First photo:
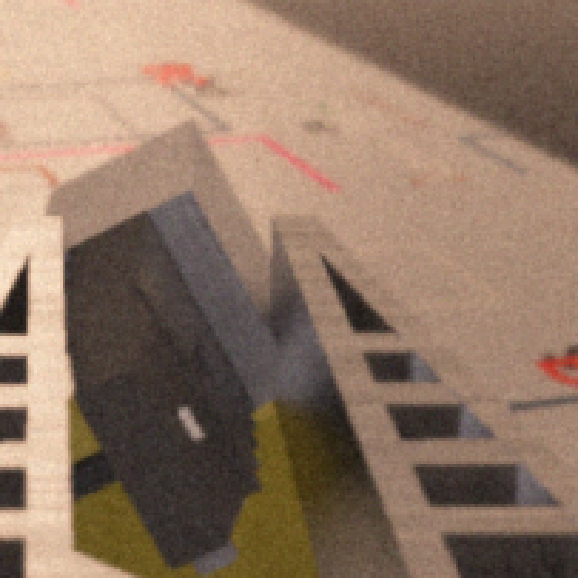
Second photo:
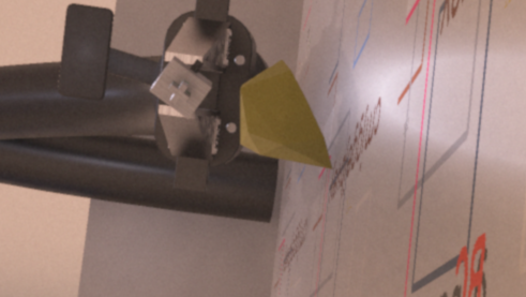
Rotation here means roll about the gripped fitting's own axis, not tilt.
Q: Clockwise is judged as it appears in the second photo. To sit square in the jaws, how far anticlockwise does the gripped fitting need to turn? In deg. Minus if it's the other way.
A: 29.0
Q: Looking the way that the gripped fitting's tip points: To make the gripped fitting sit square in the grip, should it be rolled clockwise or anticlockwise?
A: Clockwise
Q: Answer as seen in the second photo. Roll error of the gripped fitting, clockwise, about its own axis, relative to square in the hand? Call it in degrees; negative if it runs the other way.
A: 29.0
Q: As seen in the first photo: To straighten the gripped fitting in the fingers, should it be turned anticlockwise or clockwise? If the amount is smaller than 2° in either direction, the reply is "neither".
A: Clockwise
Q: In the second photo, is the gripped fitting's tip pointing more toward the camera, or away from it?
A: Toward
